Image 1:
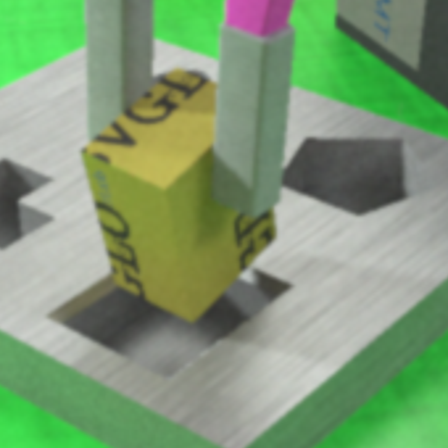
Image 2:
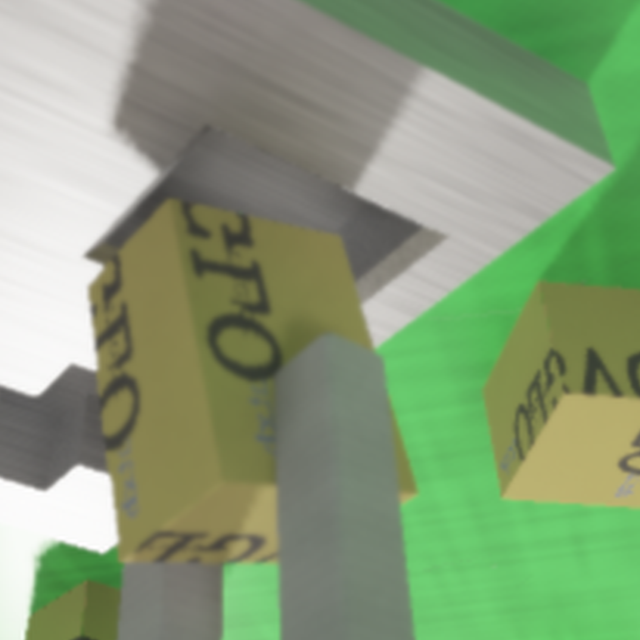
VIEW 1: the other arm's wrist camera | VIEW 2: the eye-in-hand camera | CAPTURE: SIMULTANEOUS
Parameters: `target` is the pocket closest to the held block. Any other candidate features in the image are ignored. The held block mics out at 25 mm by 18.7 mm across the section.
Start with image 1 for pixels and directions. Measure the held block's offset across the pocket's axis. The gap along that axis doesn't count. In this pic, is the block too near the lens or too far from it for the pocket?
Too far
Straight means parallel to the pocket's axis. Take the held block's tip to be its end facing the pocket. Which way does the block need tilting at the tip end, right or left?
Left
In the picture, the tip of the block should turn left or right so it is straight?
left
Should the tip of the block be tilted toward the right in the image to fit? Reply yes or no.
no
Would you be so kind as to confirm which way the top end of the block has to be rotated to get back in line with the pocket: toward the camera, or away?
Away
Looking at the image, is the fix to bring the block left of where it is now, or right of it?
The fix is to bring it left.
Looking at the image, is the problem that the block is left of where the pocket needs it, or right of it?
It's right of it.
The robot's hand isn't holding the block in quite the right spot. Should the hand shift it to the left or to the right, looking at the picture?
It should shift it to the left.
